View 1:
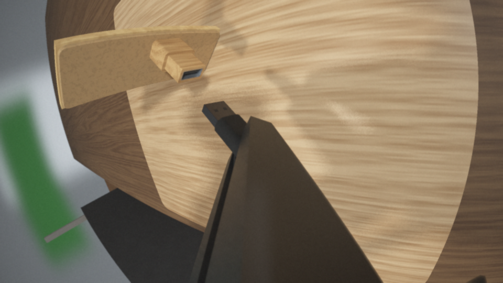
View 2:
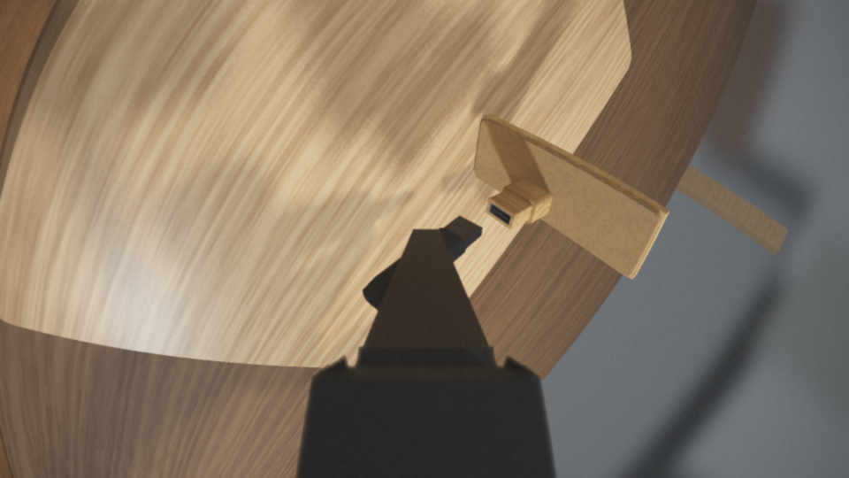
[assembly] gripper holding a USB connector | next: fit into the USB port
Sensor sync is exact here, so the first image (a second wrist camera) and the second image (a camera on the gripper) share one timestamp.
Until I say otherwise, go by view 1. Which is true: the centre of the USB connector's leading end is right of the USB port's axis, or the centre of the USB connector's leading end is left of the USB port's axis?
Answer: Left
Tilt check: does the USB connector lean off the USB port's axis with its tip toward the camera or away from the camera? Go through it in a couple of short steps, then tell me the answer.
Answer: Tip at [212, 105]
20 mm back along its center line: [237, 134]
If it were straight, that would be at [240, 134]
The difference has a component of 2.0 px toward the camera
At about 0.6 px/mm, that's 2.0 / 0.6 = 3.3 mm
Its rear end leans asin(3.3 / 20) = 9° that way, so its tip points away from the camera
Answer: Away
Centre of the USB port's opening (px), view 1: [192, 74]
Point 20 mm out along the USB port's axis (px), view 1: [216, 98]
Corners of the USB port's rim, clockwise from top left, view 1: [183, 72], [202, 68], [199, 76], [181, 80]
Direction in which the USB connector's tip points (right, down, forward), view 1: [-0.62, -0.69, 0.37]
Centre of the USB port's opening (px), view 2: [499, 213]
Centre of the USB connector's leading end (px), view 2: [470, 225]
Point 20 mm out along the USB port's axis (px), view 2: [468, 229]
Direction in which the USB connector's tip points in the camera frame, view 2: [0.67, -0.50, 0.56]
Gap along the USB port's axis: 20.8 mm
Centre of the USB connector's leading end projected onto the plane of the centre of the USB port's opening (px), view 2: [503, 208]
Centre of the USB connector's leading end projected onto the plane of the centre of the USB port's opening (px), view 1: [187, 80]
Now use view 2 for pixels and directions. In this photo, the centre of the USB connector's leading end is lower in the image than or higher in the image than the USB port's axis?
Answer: Higher
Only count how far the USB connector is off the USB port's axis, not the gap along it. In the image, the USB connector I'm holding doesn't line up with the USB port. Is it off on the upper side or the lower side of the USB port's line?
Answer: upper
